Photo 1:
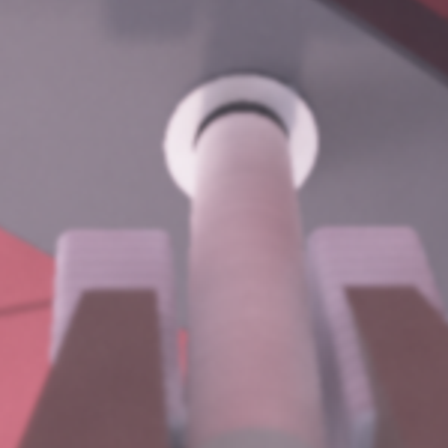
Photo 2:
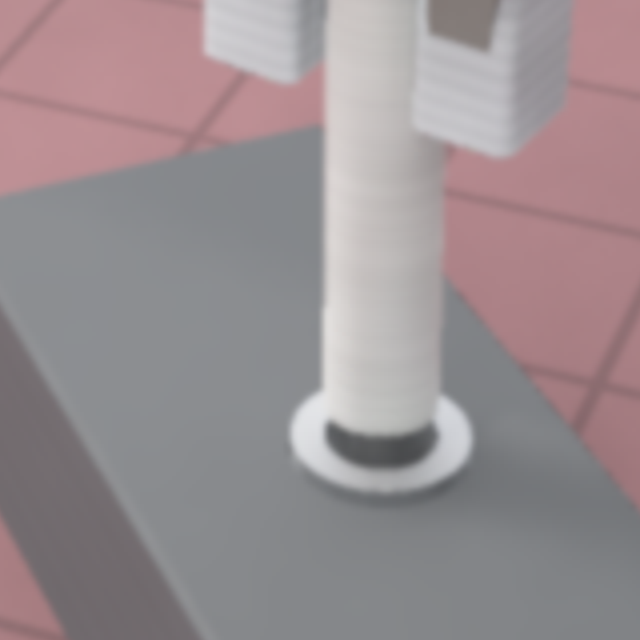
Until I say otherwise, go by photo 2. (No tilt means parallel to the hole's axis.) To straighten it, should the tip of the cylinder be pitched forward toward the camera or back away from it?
The tip should be pitched back away from the camera.
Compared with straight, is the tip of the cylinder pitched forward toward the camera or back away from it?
The tip is pitched forward toward the camera.
